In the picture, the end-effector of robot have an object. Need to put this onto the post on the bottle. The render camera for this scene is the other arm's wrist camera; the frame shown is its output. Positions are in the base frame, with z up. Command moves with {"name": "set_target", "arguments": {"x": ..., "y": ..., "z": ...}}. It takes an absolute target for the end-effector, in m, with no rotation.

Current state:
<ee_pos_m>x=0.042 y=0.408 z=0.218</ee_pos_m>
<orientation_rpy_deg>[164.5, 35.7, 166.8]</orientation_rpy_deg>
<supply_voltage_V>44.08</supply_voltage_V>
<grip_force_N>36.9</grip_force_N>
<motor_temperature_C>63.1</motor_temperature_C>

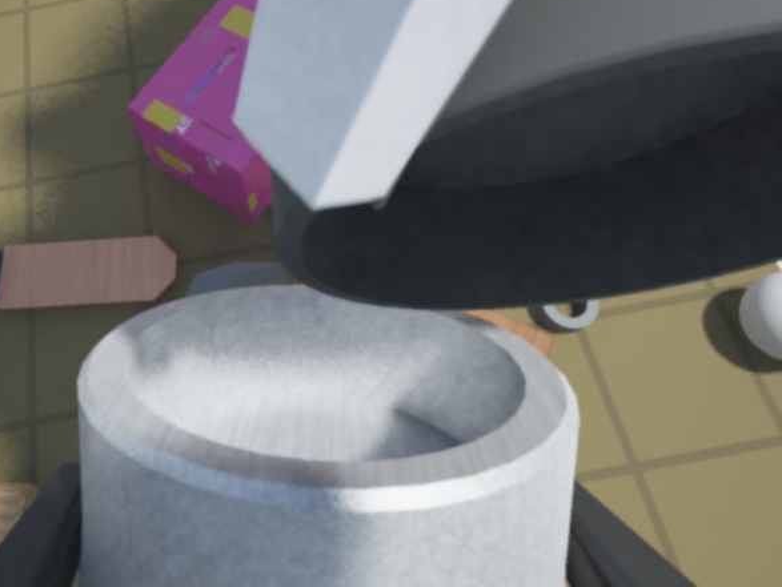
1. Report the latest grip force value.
36.9 N
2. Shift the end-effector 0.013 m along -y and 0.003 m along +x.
{"name": "set_target", "arguments": {"x": 0.045, "y": 0.395, "z": 0.218}}
